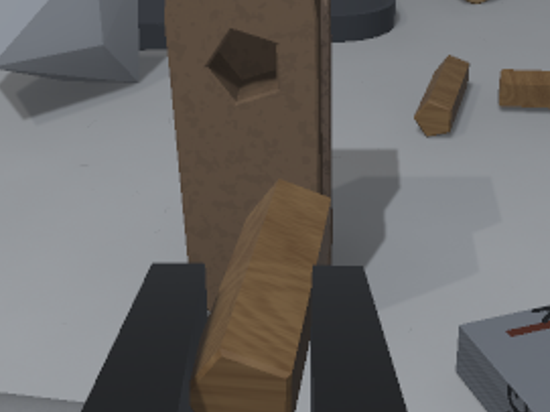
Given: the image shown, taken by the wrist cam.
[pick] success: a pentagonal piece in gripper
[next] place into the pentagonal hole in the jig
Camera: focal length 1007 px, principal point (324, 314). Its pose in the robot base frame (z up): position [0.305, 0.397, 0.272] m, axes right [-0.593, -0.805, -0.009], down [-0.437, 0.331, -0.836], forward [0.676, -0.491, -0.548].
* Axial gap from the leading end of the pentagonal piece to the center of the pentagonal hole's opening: 61 mm
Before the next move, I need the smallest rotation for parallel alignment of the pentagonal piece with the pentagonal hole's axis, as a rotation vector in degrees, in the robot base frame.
[-2, -2, 4]
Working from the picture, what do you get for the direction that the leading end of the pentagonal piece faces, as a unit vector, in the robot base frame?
[0.74, -0.67, -0.04]
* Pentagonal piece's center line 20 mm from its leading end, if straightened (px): (284, 294)
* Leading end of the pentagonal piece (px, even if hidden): (293, 219)
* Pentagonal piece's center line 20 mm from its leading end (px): (273, 288)
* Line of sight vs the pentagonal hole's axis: 20 deg
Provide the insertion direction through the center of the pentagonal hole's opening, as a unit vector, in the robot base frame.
[0.79, -0.62, 0.00]
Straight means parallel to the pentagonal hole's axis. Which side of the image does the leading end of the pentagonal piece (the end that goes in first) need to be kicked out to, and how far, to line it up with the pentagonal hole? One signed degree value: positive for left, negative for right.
4°
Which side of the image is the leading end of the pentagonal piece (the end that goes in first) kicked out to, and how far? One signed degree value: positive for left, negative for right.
-4°
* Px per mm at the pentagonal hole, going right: 5.3
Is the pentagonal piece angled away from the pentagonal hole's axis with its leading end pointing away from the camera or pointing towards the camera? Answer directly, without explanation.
Away
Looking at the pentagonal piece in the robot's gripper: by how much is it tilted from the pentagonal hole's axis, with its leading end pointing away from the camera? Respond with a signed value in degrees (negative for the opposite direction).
2
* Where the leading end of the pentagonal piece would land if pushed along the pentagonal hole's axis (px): (310, 68)
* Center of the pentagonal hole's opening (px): (245, 67)
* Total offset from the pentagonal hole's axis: 12 mm
